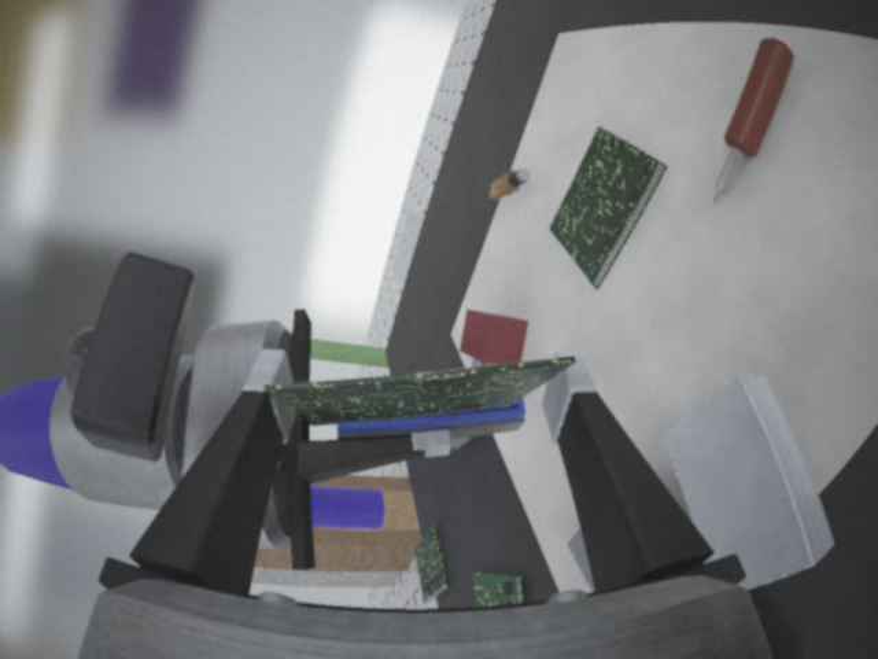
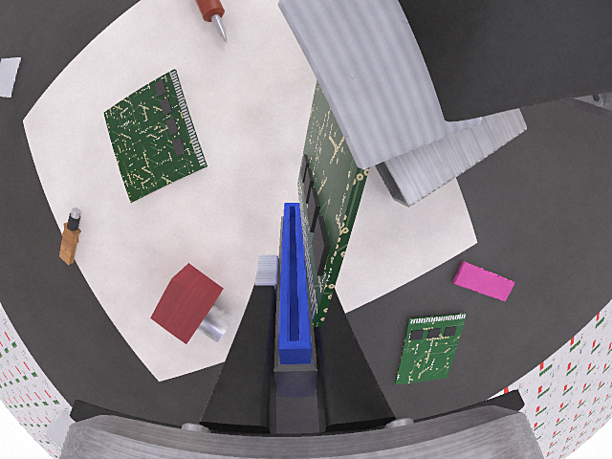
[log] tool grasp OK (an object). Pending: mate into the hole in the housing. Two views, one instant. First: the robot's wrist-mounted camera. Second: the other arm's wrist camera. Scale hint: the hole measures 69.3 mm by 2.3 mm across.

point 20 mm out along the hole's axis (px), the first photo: [435, 397]
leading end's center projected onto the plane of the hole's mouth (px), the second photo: [304, 264]
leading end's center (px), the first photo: [415, 414]
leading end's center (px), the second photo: [304, 231]
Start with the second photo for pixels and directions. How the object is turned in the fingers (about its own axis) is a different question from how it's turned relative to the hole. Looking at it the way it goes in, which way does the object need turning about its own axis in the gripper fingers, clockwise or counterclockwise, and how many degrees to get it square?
6.2° clockwise
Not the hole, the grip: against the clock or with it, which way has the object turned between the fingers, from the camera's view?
against
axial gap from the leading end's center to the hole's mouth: 12.0 mm
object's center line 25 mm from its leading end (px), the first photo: [418, 404]
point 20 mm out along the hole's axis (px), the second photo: [292, 194]
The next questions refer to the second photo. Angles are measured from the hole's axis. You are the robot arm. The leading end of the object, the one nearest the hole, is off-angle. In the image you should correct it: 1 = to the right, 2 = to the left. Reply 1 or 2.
1
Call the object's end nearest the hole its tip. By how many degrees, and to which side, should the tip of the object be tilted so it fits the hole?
9.2° to the right
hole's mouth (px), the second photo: [293, 252]
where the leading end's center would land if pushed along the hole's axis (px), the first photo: [415, 423]
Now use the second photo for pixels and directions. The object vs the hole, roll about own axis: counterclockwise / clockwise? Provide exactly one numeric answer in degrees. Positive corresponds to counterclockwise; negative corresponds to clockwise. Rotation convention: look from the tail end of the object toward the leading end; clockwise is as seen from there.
1.2
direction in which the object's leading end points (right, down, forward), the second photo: [-0.18, 0.86, 0.48]
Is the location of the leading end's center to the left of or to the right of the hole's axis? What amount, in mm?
3.6 mm right
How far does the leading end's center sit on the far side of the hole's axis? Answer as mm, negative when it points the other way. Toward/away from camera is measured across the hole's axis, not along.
-6.8
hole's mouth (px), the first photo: [432, 413]
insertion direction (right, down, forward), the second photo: [-0.02, 0.87, 0.49]
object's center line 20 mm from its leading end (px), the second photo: [318, 162]
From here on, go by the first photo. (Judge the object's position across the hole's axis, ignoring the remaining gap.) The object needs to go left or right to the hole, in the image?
Right
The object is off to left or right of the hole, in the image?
Left
